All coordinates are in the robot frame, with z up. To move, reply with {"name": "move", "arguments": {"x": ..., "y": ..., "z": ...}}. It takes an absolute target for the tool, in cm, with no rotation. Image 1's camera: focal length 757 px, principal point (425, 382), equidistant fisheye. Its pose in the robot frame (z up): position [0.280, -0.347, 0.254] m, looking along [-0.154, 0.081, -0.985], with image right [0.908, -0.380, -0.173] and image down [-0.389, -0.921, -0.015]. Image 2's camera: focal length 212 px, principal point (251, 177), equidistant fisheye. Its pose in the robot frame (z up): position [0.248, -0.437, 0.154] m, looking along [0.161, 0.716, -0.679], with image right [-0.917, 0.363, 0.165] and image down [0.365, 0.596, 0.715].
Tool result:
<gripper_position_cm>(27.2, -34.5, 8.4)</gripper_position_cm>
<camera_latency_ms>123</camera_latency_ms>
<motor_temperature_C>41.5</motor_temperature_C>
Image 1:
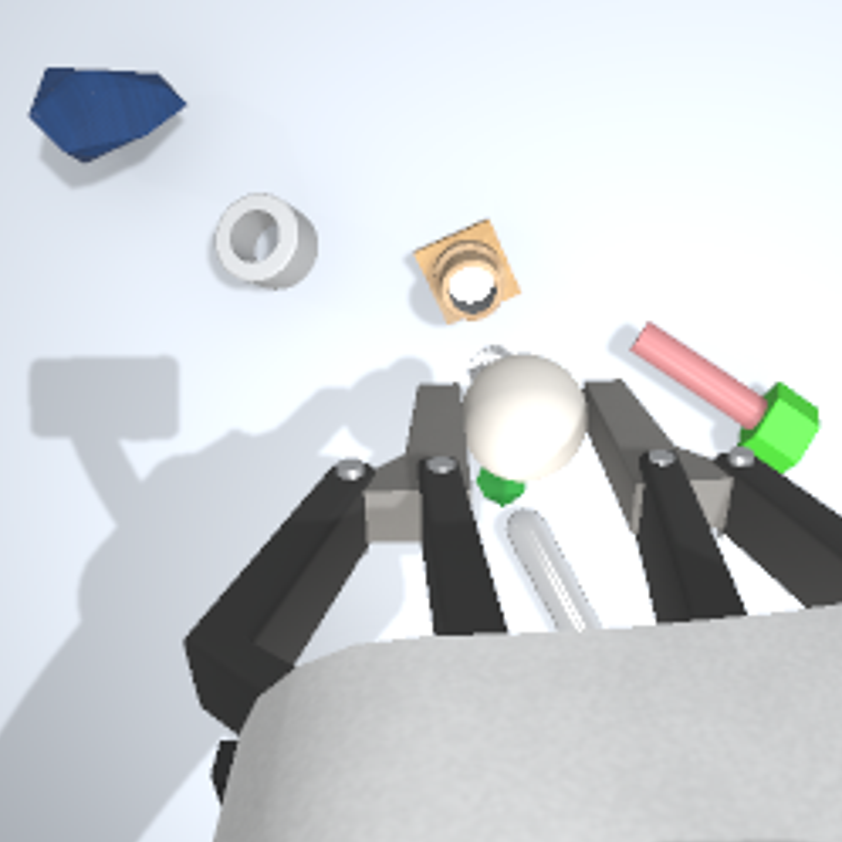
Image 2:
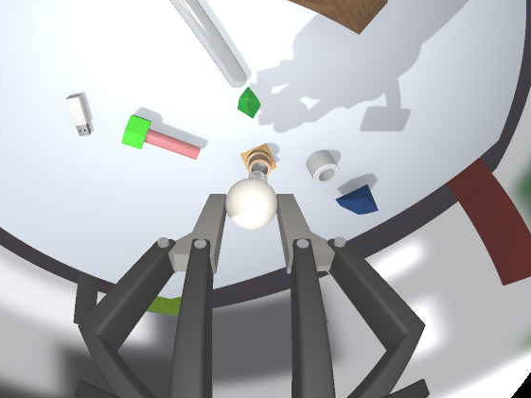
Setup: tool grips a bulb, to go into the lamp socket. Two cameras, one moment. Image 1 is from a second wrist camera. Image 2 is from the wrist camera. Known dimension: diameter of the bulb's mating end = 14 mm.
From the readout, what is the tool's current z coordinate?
8.4 cm
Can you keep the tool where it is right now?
{"name": "move", "arguments": {"x": 27.2, "y": -34.5, "z": 8.4}}
